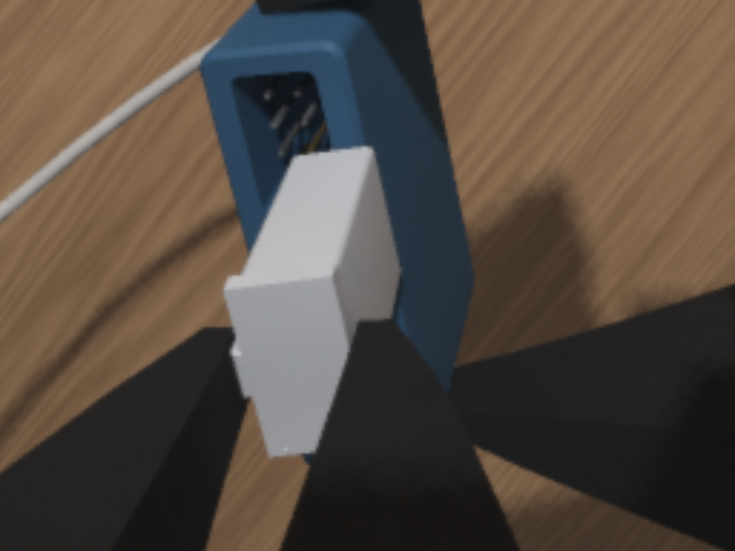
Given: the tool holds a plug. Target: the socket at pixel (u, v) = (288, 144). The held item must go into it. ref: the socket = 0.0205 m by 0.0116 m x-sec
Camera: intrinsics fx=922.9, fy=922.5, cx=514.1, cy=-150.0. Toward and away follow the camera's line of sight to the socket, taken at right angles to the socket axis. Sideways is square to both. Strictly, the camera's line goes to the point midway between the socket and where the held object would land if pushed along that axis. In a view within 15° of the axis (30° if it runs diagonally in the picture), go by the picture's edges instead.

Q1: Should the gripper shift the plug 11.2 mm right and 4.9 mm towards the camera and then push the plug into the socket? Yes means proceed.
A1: No. That move goes the wrong way. Swing the plug's tail end 5° left and 4° away from the camera, pivoting on its leading end. Move the plug 11.2 mm left and 4.9 mm towards the camera. Then push it straight in.
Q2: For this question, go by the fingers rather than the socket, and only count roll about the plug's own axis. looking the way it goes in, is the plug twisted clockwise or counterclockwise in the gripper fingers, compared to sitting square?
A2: counterclockwise
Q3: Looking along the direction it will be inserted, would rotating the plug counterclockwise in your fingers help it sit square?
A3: No
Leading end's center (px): (347, 216)
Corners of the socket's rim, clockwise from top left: (228, 77), (314, 70), (346, 210), (264, 215)
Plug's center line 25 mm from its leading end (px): (300, 366)
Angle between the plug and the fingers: 0°
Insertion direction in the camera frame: [0.12, -0.26, 0.96]
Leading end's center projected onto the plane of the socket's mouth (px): (348, 213)
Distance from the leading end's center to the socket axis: 12.3 mm
